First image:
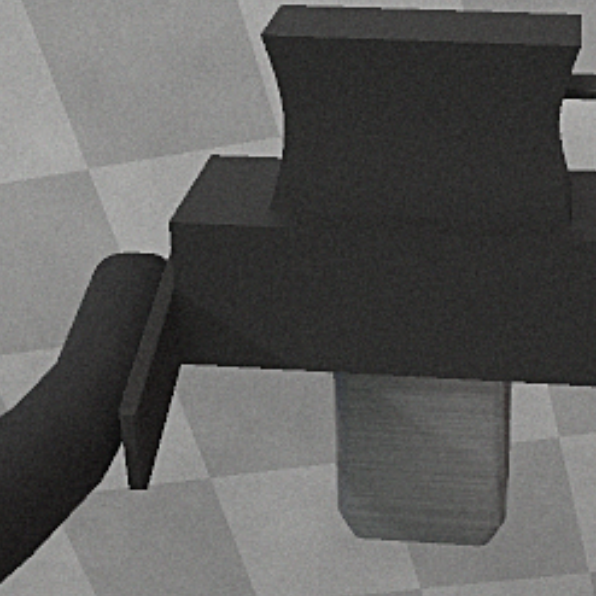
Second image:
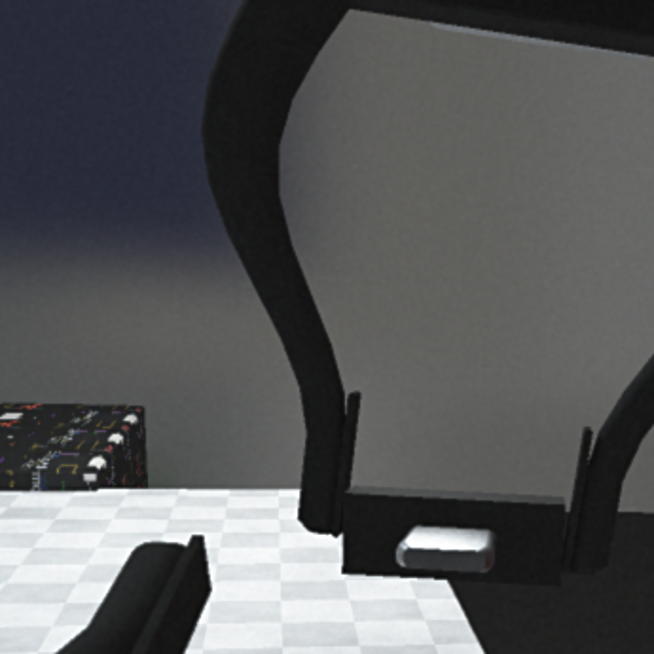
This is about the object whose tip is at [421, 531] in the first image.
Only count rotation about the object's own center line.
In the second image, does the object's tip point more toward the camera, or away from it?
Toward
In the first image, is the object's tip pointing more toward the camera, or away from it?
Away
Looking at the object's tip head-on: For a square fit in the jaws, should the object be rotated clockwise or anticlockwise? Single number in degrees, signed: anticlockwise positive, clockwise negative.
-6
